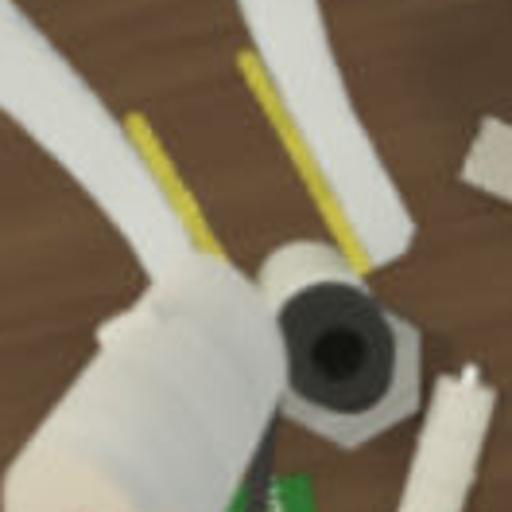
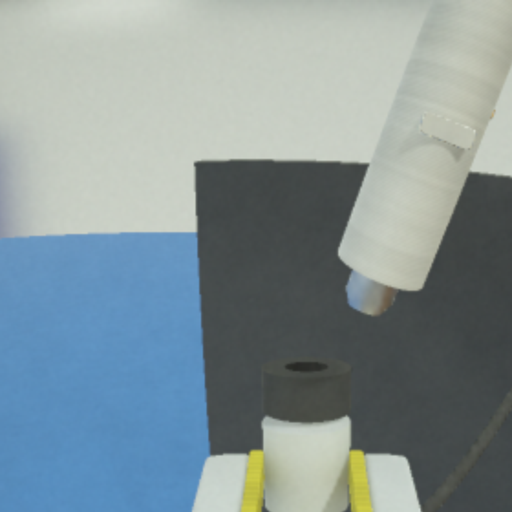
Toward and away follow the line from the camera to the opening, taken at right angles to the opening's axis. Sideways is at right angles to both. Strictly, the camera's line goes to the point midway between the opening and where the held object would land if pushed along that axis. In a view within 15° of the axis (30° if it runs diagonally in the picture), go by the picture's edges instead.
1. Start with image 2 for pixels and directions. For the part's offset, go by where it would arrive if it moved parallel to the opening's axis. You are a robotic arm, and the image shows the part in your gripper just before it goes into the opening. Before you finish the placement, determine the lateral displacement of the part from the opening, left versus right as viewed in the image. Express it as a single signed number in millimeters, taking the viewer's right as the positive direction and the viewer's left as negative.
+7.8 mm

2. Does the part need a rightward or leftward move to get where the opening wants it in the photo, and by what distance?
Leftward, 7.8 mm

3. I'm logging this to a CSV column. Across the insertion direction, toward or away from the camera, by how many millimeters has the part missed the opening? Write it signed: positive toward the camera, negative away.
14.0

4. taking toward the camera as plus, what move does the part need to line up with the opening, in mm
-14.0 mm

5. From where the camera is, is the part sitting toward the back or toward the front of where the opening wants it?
front

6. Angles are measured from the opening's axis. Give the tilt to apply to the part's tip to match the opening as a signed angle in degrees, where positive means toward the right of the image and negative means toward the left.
+18°

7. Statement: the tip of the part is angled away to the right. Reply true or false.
false

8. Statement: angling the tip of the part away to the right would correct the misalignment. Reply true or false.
true

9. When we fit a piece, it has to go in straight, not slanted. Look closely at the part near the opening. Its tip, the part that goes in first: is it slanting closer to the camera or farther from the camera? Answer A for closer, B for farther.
B
